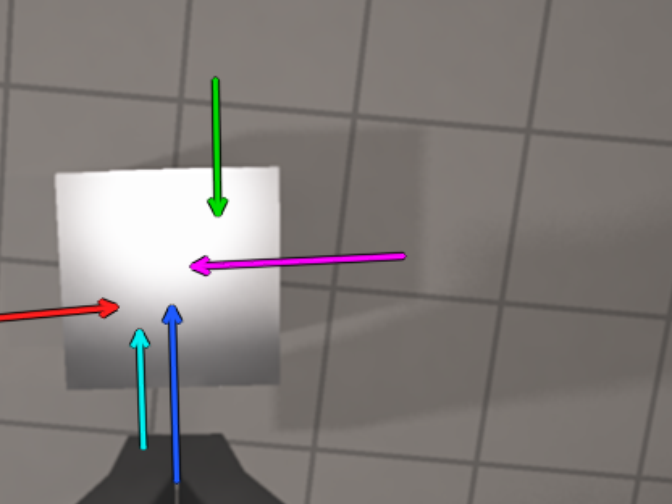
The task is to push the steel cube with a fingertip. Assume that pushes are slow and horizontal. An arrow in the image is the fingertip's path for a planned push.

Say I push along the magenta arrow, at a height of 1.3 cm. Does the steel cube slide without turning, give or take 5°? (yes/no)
yes

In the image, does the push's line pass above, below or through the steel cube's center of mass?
Through it

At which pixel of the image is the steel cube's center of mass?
(169, 269)

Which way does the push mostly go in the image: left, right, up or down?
left

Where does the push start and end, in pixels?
From (402, 256) to (193, 266)
